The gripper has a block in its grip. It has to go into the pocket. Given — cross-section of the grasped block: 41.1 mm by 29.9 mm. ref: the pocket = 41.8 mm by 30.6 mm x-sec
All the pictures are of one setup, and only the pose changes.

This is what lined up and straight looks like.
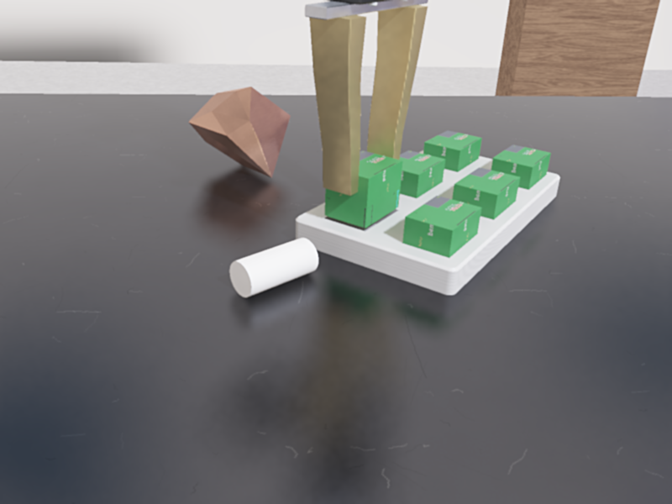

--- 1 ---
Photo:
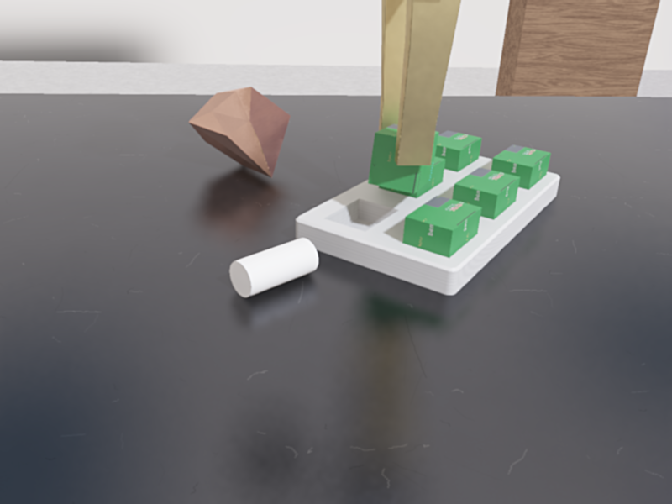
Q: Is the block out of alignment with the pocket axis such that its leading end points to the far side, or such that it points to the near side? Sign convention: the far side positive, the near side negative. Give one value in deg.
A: -6.1
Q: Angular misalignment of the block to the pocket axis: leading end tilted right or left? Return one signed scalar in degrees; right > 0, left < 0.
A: -3.8
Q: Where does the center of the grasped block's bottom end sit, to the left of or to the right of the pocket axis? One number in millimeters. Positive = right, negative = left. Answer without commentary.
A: +22.5
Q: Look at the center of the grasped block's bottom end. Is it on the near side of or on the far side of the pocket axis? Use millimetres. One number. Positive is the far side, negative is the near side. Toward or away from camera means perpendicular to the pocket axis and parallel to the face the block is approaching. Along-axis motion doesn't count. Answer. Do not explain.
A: +10.3
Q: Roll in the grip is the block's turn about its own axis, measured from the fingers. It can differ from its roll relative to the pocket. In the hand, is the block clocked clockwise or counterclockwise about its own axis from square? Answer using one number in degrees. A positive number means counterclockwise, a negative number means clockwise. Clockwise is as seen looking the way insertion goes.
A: -28.3
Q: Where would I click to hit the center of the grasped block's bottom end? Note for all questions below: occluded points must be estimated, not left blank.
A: [400, 181]
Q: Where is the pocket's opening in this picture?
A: [362, 214]
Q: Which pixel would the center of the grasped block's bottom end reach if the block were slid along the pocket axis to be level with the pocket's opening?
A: [397, 210]

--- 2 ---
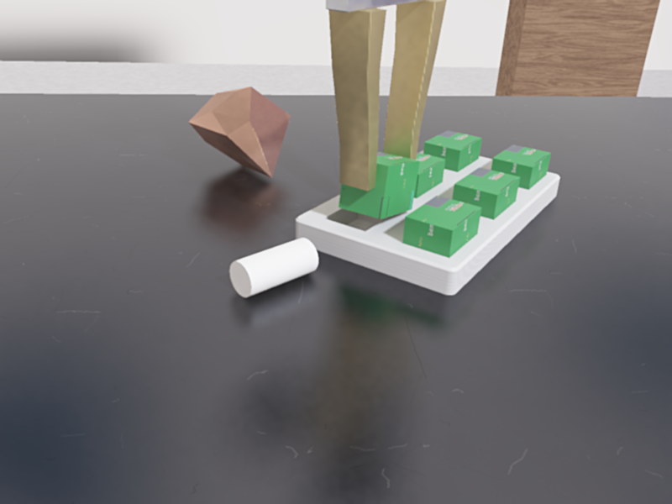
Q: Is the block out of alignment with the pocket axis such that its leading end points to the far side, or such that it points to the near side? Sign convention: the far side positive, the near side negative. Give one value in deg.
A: -10.0
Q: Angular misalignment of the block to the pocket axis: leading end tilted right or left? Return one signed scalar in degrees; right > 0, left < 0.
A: -4.0
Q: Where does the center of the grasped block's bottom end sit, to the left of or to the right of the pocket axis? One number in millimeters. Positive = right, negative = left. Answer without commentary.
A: +8.5
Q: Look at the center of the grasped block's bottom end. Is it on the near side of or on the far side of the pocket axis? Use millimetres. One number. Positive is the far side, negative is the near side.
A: -5.2
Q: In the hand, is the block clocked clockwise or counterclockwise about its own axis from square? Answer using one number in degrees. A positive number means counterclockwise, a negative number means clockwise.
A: +0.1
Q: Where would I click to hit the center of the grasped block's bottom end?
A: [376, 208]
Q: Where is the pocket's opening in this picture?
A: [362, 214]
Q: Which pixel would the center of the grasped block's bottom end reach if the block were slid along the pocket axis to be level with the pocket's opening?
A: [375, 218]
